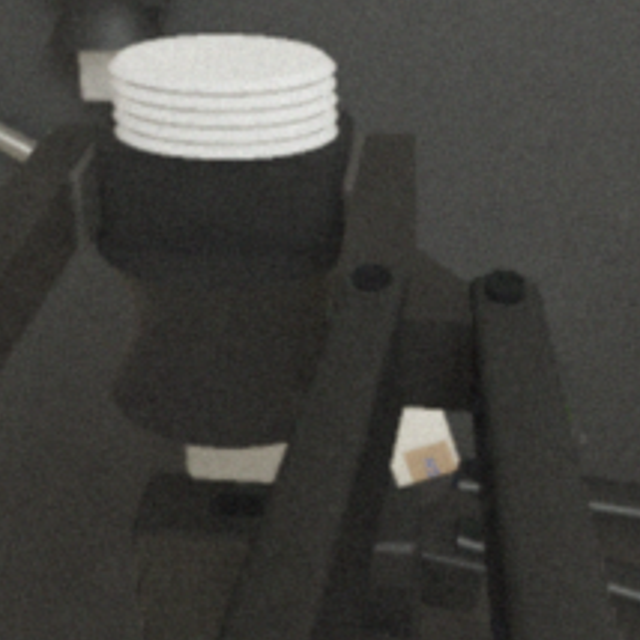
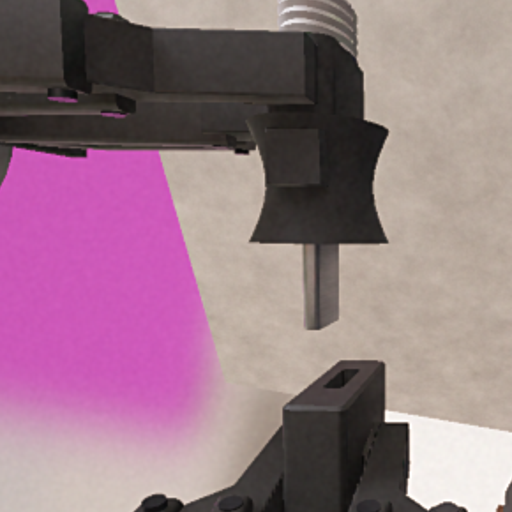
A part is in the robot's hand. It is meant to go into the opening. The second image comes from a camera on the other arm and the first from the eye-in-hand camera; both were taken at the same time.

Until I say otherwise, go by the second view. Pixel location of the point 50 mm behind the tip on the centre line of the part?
[320, 115]
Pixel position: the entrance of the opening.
[342, 378]
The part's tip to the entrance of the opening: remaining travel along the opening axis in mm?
12.9 mm
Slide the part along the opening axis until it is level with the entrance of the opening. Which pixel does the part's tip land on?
[323, 375]
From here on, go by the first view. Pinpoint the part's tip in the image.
[248, 471]
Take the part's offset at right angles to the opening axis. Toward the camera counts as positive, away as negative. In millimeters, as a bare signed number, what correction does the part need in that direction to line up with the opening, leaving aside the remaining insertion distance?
-4.7
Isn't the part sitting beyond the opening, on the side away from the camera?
No
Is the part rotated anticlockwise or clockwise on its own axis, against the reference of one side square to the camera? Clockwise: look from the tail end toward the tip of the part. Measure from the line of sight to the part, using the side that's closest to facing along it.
clockwise
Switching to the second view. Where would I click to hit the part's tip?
[322, 324]
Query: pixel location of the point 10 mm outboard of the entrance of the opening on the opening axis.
[342, 337]
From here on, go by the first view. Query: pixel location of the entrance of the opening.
[269, 506]
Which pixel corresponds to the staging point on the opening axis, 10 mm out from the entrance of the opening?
[266, 461]
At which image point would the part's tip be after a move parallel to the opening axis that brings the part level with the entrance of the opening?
[252, 531]
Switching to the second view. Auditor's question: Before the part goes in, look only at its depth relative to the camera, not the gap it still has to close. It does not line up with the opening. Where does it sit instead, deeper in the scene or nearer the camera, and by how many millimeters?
Deeper in the scene, 3.1 mm
